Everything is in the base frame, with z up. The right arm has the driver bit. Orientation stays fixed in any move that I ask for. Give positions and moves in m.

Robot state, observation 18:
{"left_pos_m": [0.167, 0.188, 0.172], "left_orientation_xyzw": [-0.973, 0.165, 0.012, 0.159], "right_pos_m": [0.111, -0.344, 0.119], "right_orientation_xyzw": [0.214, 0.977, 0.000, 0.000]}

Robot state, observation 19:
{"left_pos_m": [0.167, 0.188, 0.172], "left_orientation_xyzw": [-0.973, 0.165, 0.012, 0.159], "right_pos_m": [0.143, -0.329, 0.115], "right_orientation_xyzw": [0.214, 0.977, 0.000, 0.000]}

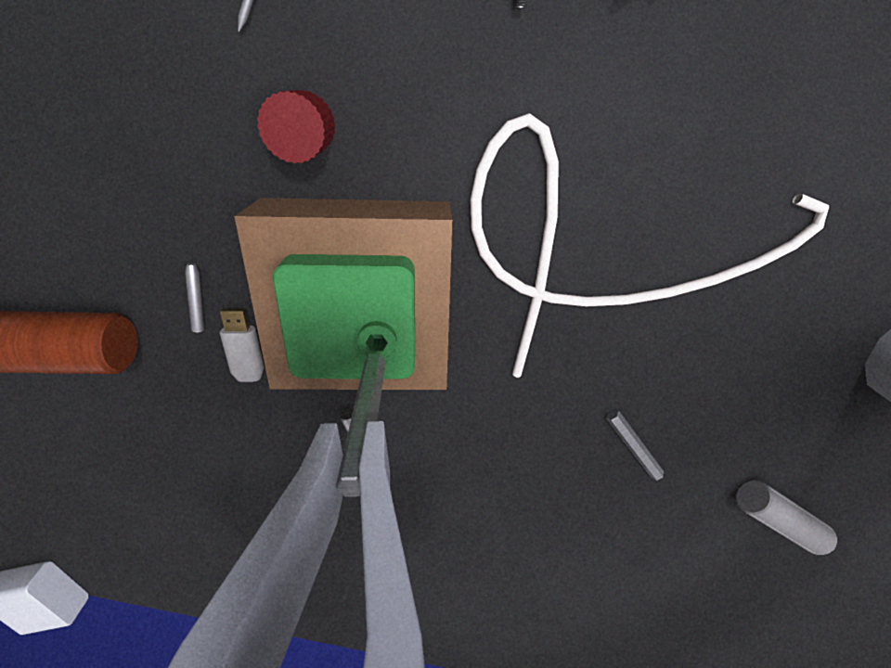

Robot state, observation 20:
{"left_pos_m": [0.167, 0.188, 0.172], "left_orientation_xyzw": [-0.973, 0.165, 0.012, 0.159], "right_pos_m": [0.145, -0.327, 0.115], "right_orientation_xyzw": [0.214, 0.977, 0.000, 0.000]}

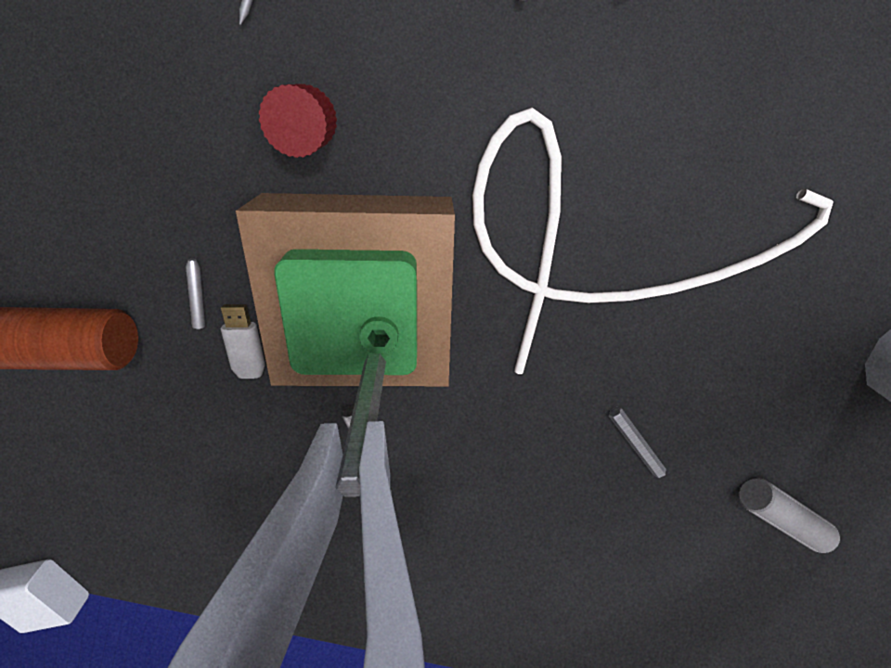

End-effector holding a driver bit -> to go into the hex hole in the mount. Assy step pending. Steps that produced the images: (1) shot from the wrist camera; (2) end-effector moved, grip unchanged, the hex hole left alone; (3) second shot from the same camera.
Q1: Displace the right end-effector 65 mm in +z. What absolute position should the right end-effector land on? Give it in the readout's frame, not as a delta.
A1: [0.145, -0.327, 0.180]
